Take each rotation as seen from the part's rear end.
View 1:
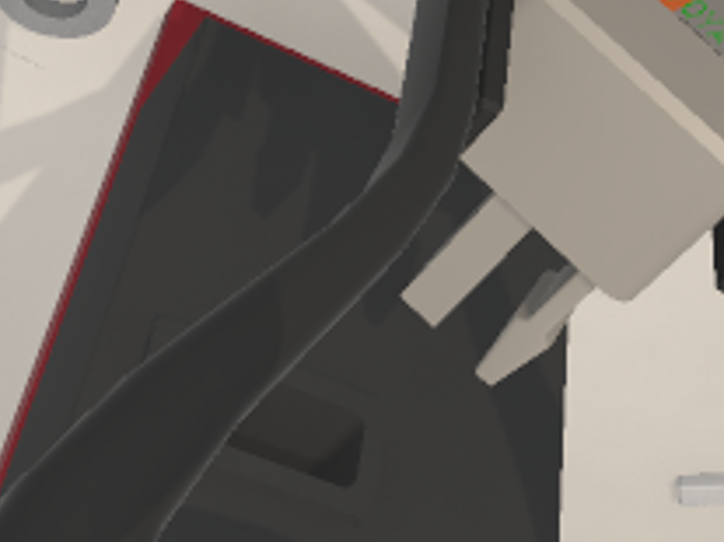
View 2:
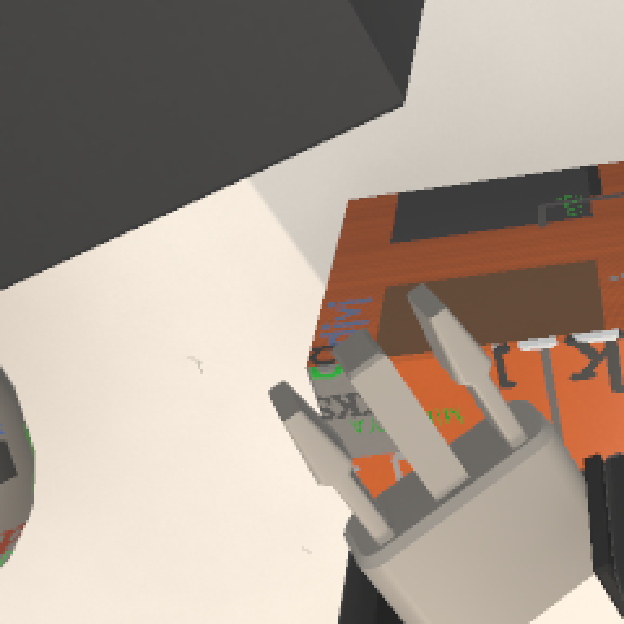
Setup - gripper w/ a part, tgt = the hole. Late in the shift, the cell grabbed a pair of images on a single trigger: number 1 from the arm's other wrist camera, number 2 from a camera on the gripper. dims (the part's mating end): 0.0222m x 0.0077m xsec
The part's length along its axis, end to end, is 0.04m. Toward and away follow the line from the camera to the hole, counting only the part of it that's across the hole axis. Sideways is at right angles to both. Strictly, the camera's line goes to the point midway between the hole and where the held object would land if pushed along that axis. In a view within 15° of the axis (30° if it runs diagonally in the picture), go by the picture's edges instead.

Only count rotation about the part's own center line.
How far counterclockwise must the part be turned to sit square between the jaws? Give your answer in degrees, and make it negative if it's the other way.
26

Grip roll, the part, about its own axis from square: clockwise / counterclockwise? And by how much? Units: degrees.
Clockwise, 26 deg
